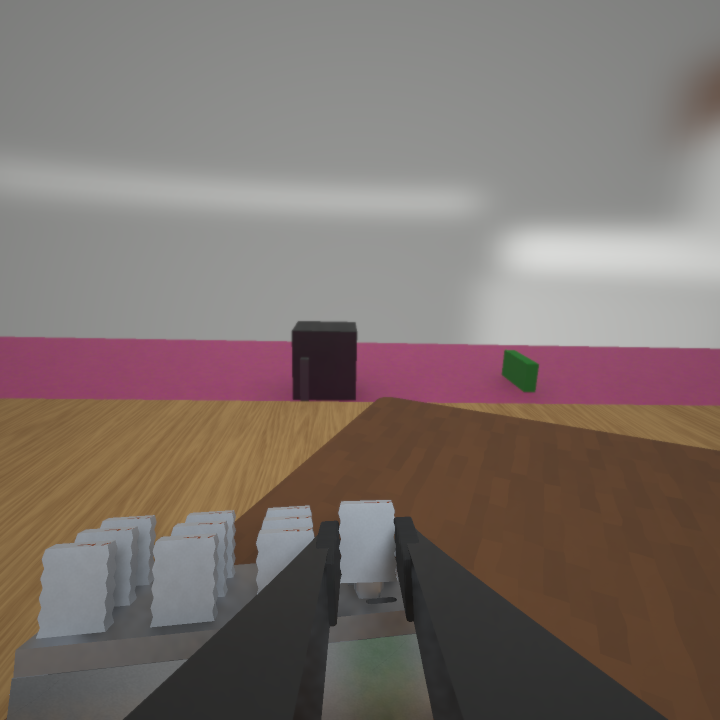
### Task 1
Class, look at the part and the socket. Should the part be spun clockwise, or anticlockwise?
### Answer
anticlockwise

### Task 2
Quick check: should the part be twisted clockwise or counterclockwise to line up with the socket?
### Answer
counterclockwise

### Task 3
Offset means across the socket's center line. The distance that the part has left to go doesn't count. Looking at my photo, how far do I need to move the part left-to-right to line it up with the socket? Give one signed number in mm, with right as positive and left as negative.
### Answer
+4 mm

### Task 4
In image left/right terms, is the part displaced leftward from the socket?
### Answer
Yes

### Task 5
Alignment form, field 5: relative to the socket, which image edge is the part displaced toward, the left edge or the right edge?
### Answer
Left edge

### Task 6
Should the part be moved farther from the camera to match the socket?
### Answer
Yes

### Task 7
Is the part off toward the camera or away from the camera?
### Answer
toward the camera
